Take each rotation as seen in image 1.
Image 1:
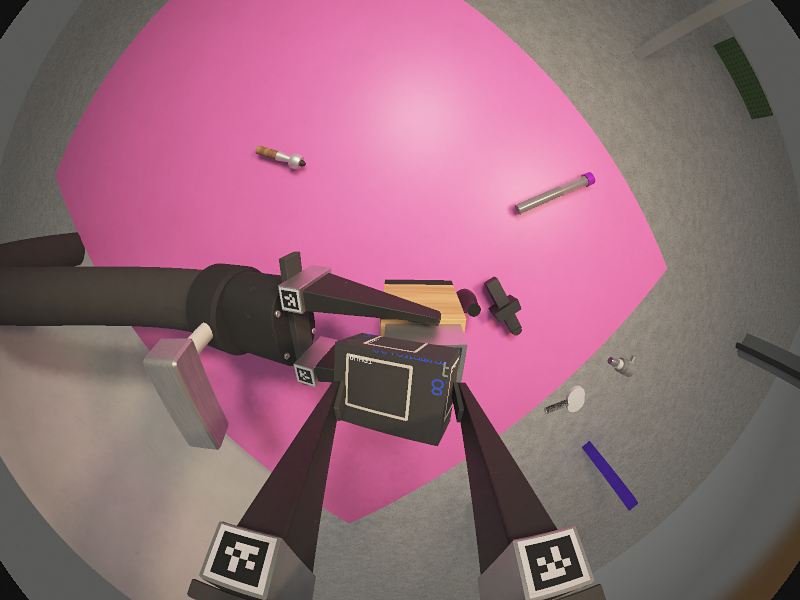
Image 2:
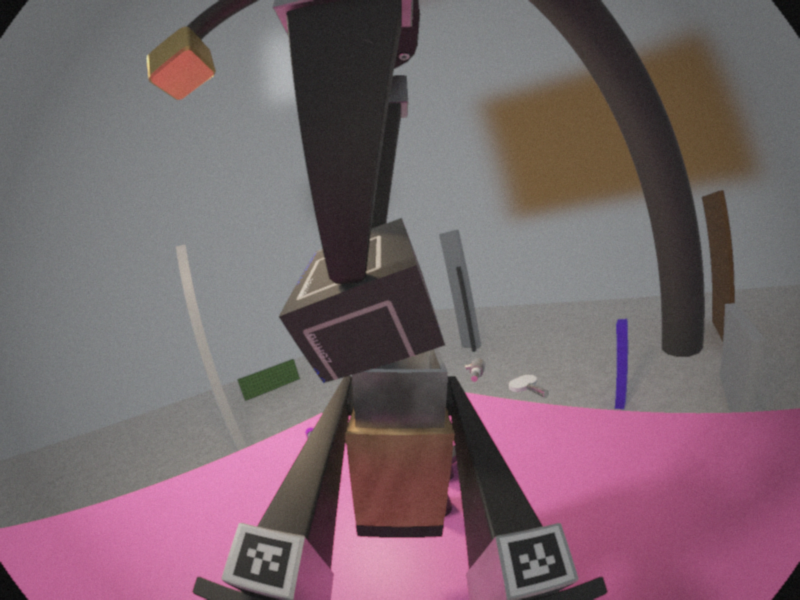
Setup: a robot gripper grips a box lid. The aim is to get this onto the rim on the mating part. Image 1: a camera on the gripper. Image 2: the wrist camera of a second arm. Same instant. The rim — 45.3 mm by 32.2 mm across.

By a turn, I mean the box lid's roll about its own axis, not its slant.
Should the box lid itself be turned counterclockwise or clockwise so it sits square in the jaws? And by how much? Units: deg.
Counterclockwise, 4.0°
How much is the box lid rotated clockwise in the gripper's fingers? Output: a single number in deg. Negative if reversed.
4.0
